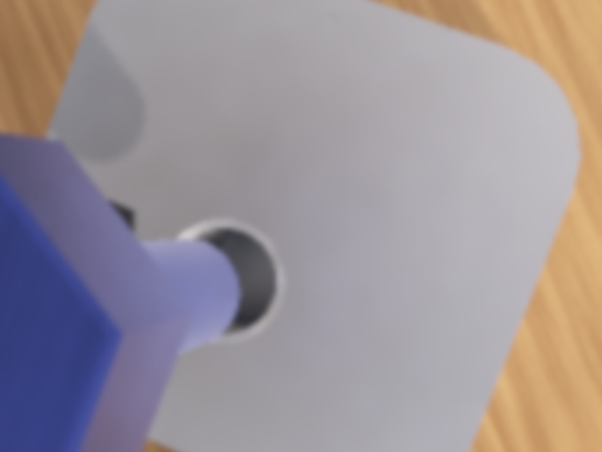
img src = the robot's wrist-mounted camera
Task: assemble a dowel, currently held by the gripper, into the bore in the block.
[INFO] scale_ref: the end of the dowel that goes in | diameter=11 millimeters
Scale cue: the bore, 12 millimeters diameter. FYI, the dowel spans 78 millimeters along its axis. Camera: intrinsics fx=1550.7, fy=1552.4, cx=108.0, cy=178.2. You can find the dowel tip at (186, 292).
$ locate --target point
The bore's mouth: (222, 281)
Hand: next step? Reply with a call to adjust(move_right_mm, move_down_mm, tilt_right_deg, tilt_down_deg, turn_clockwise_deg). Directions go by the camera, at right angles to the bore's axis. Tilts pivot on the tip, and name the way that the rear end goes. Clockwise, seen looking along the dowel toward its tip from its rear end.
adjust(0.2, -0.2, 0, 0, 0)
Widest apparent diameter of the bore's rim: 107 px
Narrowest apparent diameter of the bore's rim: 104 px
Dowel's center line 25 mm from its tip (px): (124, 307)
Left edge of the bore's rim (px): (170, 280)
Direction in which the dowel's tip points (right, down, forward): [0.26, 0.02, 0.97]
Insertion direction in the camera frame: [0.27, 0.01, 0.96]
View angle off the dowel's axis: 12.6°
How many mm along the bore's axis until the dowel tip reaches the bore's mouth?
Can't tell exactly from nearly end-on: about 14 to 33 mm. A look from the side would help.
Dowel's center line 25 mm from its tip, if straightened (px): (122, 309)
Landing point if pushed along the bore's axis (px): (220, 283)
